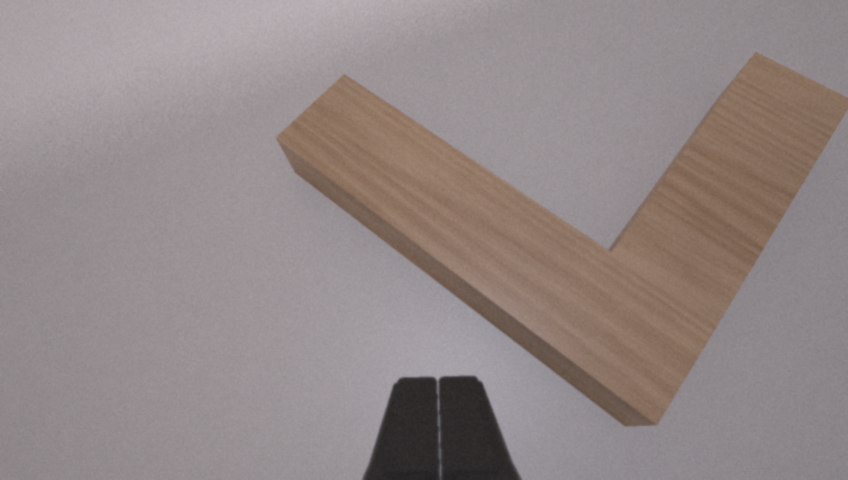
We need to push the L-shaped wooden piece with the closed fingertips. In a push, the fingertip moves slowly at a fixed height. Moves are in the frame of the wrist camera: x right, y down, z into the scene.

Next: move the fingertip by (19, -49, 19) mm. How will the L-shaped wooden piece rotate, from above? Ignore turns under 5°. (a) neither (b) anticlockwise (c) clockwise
c

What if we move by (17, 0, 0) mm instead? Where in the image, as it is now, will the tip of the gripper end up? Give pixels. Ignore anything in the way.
(508, 416)
